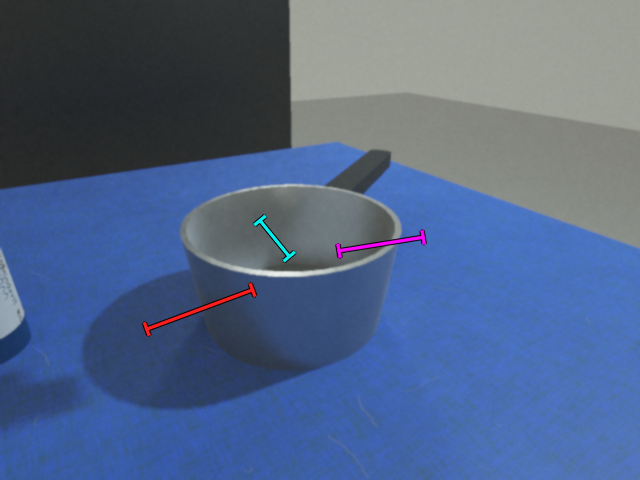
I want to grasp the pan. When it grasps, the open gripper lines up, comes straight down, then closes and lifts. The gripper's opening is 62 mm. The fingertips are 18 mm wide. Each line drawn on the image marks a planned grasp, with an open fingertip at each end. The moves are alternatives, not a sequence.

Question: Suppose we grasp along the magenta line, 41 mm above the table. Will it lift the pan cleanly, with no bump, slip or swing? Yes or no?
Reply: Yes

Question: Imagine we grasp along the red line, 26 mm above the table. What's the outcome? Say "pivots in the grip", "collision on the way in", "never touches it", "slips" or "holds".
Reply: holds

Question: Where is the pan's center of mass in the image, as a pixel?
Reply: (299, 268)
